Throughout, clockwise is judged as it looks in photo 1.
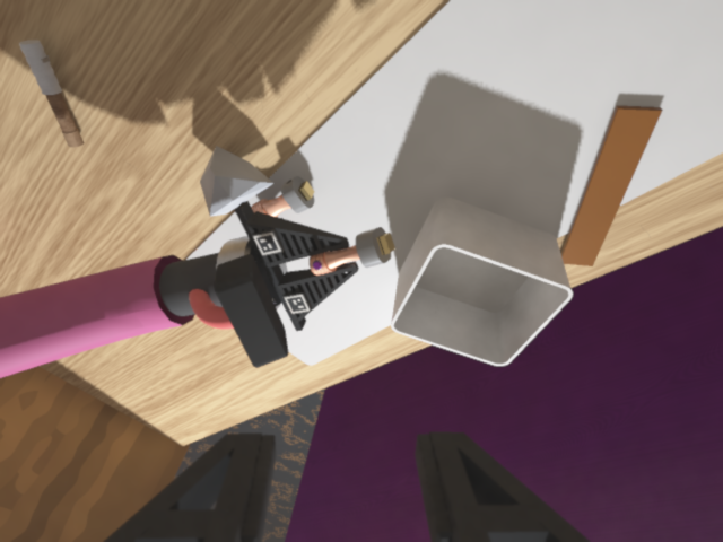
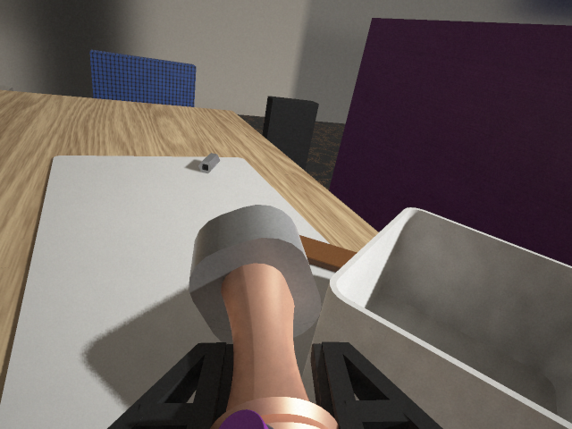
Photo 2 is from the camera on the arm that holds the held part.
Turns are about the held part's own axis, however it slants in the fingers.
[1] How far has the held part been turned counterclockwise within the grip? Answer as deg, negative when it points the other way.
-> -19
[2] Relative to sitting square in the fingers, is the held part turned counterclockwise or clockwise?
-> Clockwise
